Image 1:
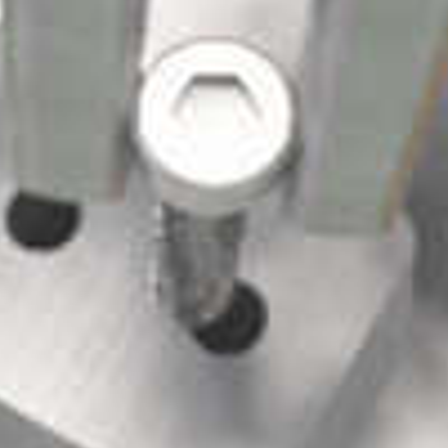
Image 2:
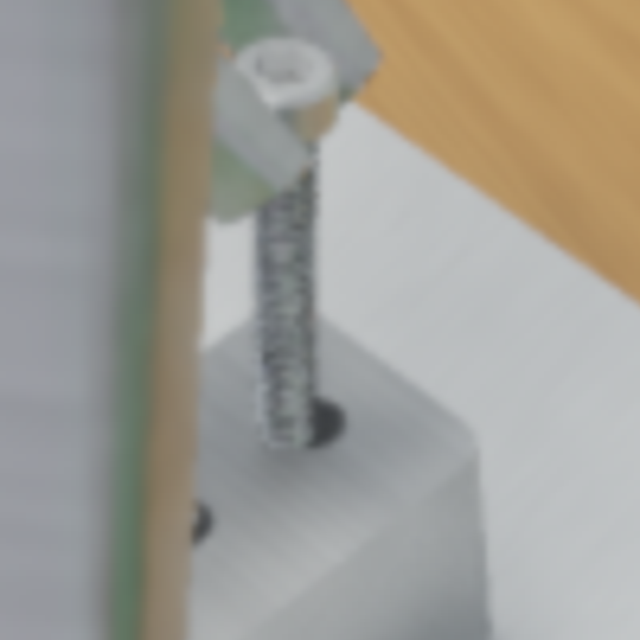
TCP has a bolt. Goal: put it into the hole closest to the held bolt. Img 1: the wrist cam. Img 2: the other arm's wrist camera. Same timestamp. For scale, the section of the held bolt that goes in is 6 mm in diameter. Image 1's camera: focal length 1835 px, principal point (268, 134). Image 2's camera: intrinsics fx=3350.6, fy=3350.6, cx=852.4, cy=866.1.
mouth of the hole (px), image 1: (227, 317)
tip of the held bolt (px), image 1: (191, 290)
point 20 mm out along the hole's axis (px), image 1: (203, 234)
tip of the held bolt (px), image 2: (286, 429)
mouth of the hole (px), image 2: (314, 422)
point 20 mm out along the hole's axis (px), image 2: (294, 276)
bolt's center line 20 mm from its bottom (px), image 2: (285, 265)
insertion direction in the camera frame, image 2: [-0.04, 0.55, 0.83]
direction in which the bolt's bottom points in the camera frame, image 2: [-0.12, 0.64, 0.76]
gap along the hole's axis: 0.15 cm
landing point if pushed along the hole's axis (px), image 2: (287, 440)
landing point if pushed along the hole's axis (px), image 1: (193, 295)

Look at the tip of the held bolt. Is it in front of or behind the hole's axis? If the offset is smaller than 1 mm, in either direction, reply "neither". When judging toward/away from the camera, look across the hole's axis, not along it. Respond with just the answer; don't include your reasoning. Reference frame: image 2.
in front

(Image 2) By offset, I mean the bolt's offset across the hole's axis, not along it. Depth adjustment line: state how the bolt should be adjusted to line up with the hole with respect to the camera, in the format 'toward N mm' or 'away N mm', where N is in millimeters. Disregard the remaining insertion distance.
away 1.8 mm

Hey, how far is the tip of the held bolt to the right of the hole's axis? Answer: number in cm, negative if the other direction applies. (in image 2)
-0.27

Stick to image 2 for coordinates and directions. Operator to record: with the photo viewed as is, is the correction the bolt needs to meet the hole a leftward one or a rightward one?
Rightward

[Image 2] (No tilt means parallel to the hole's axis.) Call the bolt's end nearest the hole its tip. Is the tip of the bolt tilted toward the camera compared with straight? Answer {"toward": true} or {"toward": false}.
{"toward": true}

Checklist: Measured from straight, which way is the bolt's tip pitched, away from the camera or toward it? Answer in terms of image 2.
The tip is pitched 6° toward the camera.

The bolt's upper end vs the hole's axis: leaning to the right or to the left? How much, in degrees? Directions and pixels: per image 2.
6° right

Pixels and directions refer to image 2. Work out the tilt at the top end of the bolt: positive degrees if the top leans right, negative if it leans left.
+6°
